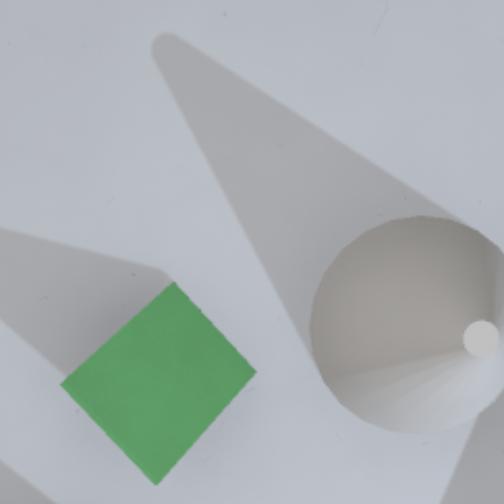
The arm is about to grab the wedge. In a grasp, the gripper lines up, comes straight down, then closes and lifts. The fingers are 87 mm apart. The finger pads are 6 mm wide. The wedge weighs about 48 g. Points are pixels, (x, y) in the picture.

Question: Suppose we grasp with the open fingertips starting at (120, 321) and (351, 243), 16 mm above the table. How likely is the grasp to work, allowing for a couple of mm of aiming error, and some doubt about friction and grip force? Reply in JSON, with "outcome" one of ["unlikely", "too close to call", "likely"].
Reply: {"outcome": "unlikely"}
